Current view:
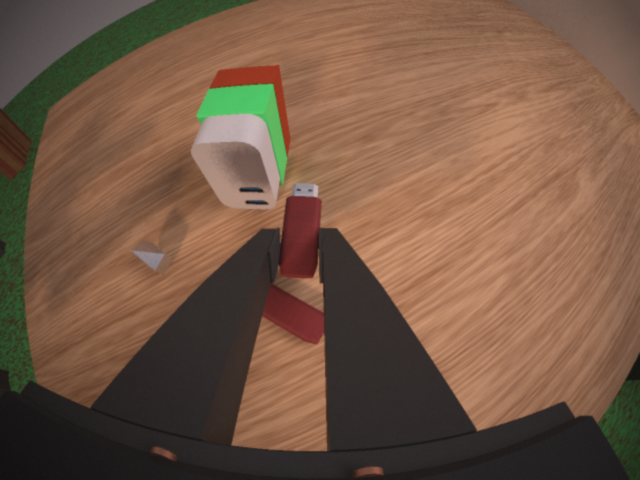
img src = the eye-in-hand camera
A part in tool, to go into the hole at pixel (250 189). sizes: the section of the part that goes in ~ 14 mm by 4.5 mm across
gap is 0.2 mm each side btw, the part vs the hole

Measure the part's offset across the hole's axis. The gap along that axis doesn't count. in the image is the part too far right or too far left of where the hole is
too far right
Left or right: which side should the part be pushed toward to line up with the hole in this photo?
left
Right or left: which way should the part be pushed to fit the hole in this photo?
It should be pushed to the left.
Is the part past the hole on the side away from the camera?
No
